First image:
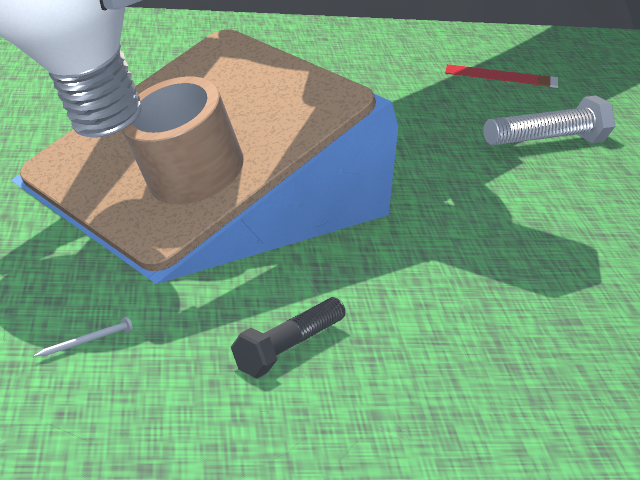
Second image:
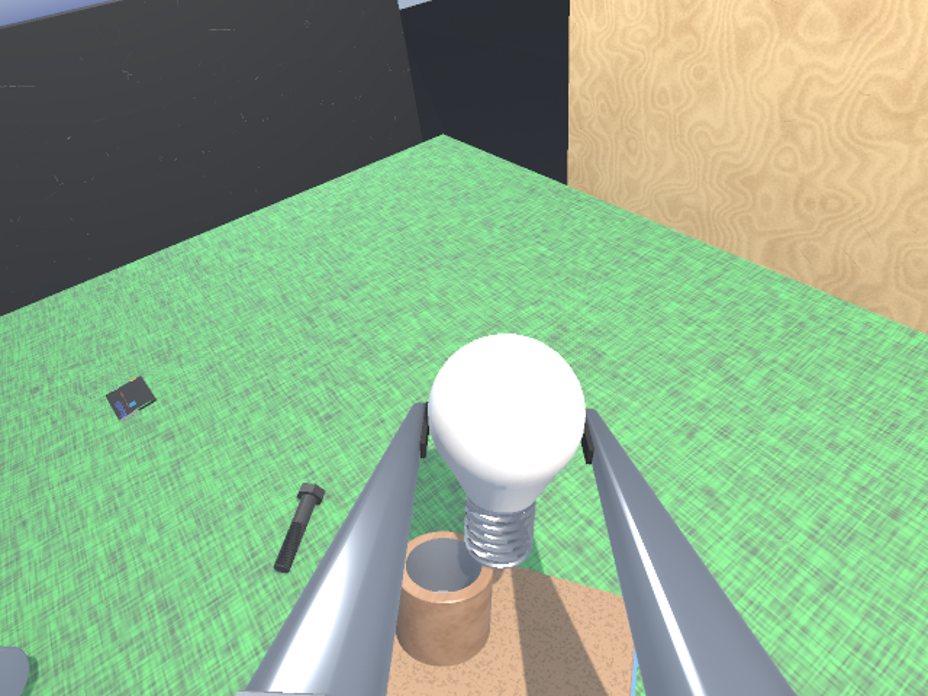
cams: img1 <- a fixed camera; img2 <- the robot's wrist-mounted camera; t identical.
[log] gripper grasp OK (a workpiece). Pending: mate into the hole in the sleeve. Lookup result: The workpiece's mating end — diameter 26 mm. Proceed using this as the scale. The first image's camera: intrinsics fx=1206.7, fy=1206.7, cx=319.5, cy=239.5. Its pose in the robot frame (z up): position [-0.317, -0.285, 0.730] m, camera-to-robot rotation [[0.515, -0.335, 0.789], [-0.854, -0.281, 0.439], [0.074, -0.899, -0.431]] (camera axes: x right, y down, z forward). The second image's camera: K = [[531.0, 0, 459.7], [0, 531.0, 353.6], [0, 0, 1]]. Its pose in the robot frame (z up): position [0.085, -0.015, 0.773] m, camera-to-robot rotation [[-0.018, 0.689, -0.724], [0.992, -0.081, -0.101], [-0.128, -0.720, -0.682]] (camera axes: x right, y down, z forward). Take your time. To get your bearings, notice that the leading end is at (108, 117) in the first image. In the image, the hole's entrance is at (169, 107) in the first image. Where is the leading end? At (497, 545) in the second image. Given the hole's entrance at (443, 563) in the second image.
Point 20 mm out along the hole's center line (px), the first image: (149, 59)
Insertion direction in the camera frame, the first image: [0.25, 0.72, 0.65]
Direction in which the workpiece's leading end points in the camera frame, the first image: [0.22, 0.75, 0.62]
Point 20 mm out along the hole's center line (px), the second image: (444, 517)
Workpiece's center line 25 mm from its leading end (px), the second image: (501, 490)
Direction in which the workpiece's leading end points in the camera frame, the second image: [-0.02, 0.92, 0.39]
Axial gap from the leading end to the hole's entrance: 0.8 mm
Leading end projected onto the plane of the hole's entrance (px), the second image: (497, 546)
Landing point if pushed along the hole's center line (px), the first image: (108, 119)
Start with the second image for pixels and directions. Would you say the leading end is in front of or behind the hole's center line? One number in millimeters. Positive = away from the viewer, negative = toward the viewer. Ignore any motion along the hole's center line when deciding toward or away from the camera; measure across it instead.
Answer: 10.3
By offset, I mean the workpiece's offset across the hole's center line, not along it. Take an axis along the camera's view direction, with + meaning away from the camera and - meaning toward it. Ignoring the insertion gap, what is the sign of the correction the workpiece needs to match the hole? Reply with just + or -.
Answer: -
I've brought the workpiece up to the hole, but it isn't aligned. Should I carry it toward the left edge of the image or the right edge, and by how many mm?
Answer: The left edge, 19.6 mm
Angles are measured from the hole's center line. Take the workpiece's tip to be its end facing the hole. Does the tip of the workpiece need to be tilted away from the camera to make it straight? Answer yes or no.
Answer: no
